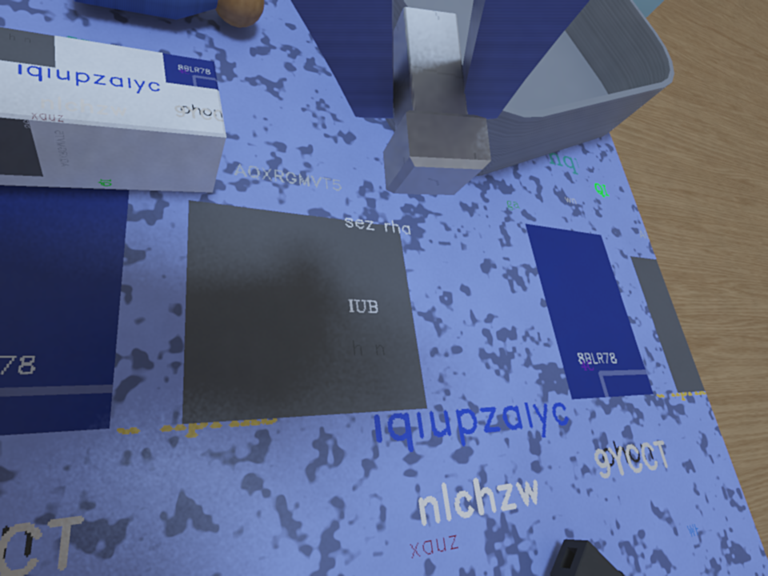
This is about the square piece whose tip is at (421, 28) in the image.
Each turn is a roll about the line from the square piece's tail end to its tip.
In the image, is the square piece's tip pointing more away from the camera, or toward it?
Away

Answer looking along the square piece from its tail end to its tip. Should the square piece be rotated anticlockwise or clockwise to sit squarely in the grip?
Anticlockwise
